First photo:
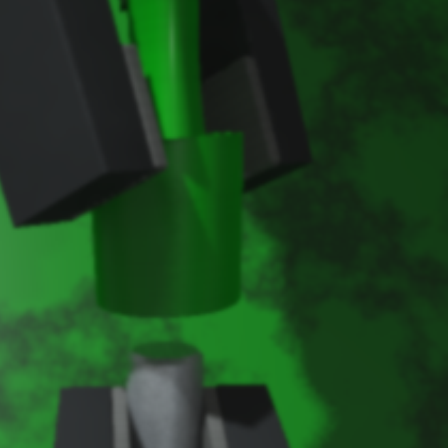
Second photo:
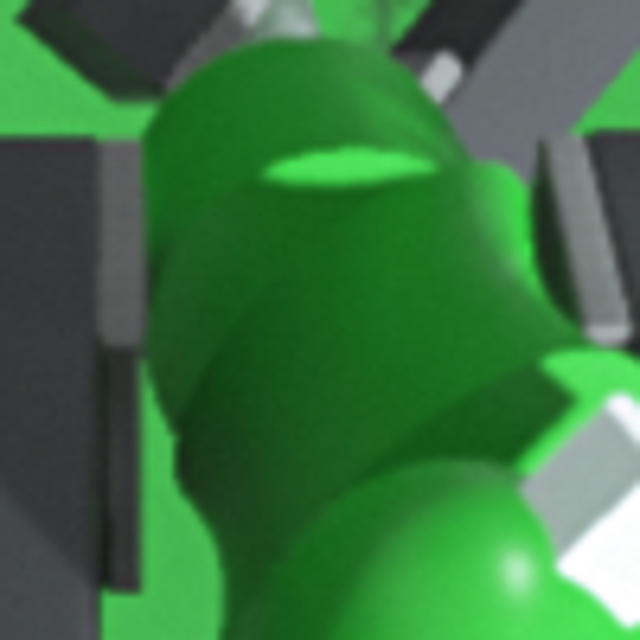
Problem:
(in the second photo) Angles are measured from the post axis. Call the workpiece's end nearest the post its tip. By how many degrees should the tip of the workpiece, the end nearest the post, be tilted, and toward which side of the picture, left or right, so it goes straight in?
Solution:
3° to the right
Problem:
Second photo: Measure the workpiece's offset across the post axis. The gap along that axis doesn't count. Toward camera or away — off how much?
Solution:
1.0 mm toward the camera.
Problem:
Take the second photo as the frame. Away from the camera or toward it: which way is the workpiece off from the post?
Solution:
toward
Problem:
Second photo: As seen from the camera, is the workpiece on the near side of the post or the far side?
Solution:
near
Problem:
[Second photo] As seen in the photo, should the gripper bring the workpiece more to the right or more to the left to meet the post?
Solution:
It should bring it more to the left.
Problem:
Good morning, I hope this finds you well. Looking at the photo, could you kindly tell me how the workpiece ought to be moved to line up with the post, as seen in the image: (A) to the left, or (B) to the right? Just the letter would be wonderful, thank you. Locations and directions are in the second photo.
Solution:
A
